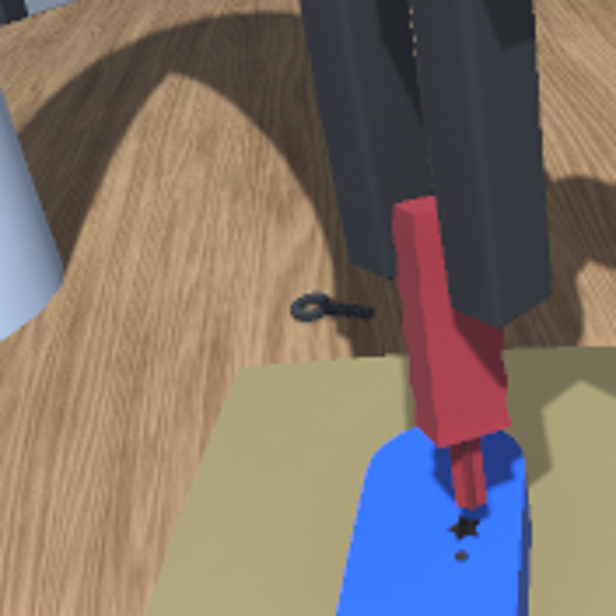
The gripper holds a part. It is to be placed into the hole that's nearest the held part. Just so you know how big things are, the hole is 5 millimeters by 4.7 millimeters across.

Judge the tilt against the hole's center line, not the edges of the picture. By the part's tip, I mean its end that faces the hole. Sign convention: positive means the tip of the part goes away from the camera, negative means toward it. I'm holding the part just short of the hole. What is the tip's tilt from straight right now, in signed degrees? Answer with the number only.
-12.7
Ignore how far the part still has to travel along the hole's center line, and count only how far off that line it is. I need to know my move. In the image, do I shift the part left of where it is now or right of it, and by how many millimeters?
Left of it, 1.6 mm
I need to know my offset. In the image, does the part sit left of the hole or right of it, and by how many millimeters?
Right of it, 1.6 mm
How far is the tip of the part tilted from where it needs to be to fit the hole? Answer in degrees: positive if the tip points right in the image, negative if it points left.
-2.7°
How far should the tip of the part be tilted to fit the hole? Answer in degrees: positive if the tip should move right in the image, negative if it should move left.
+2.7°
